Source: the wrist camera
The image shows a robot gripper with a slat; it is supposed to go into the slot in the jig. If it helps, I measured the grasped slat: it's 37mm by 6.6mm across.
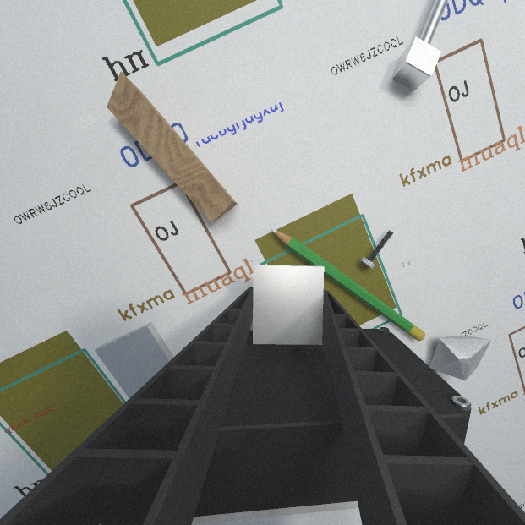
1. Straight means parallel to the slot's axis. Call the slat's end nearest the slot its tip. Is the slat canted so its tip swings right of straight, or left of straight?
Right
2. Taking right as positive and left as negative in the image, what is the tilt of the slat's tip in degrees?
2°
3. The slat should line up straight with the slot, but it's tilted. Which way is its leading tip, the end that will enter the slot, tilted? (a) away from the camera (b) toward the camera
b
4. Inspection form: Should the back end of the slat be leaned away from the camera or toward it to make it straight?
The back end should be leaned 8° toward the camera.
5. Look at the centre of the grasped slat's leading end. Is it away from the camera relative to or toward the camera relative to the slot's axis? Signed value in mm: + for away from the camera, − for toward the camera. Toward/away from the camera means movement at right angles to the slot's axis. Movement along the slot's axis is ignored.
-5.8
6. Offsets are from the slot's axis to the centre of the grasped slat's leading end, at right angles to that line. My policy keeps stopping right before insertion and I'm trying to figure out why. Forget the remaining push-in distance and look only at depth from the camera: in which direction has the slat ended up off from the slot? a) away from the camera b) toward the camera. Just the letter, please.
b
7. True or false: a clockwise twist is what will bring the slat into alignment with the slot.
False
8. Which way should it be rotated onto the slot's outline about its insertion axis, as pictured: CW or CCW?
CCW
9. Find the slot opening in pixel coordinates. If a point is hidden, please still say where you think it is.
x=321, y=351
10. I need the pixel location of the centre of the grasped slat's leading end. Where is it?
x=287, y=342
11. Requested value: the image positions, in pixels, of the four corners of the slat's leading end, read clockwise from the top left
x=254, y=340, x=320, y=341, x=322, y=345, x=252, y=344
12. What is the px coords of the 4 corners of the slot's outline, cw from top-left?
x=288, y=349, x=351, y=347, x=355, y=353, x=289, y=355
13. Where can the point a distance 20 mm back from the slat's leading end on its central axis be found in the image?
x=288, y=306
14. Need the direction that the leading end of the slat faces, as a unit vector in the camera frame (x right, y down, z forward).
[-0.02, 1.00, 0.06]
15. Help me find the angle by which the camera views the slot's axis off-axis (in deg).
62
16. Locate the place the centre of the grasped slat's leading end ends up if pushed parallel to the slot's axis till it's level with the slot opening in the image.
x=287, y=354
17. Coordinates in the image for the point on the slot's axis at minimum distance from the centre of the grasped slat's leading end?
x=322, y=339
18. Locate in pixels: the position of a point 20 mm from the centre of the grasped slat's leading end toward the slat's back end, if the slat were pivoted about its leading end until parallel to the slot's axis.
x=288, y=307
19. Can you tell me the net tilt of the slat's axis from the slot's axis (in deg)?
8
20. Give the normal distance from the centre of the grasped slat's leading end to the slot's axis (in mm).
20.2
